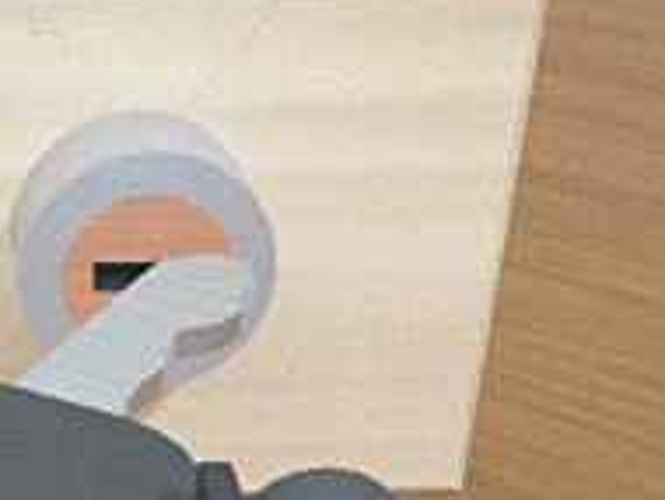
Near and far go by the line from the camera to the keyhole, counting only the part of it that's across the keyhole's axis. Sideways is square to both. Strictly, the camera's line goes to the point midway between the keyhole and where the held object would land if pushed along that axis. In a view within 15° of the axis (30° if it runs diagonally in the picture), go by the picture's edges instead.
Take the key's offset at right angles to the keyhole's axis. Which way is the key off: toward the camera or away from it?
Toward the camera, 3 mm.

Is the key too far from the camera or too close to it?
Too close to the camera, by 3 mm.

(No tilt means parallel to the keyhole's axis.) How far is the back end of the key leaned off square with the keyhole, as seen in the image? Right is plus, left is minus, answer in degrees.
-30°

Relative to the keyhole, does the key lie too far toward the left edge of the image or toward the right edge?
It lies too far toward the right edge.

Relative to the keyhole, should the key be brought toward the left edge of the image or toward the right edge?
It should be brought toward the left edge.
